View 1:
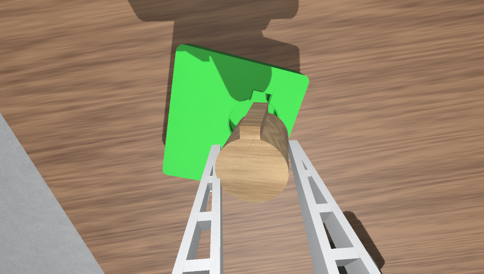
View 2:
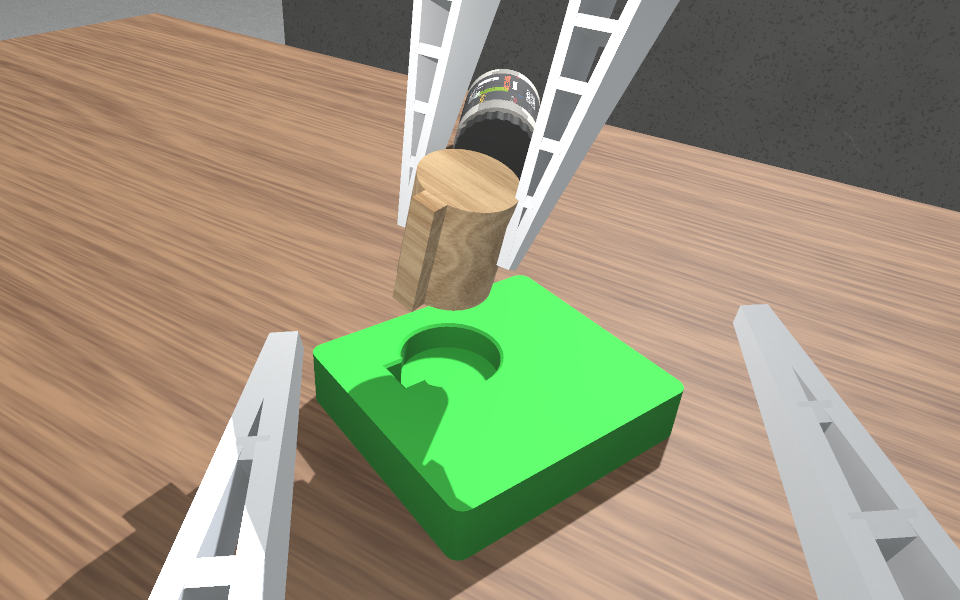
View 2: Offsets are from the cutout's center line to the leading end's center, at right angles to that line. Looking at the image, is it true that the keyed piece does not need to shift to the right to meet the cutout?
No

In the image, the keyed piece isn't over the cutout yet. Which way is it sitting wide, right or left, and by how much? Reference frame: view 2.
Left, 3.4 mm

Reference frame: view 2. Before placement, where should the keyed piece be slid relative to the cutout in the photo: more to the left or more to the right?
It should be slid more to the right.

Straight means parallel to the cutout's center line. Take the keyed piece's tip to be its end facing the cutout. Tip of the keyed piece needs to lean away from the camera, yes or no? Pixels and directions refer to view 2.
No

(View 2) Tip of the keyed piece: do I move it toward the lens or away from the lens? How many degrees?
Toward the lens, 10°

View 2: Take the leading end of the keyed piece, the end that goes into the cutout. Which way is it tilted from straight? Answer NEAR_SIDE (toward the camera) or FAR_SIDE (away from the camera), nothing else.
FAR_SIDE

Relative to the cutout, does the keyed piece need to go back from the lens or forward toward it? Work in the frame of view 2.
Back from the lens, 2.3 mm.

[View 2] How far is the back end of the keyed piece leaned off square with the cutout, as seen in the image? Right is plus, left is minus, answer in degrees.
9°

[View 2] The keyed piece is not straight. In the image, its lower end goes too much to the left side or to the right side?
left

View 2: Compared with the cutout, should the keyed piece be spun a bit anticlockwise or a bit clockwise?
clockwise

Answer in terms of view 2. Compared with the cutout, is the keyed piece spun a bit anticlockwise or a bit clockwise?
anticlockwise
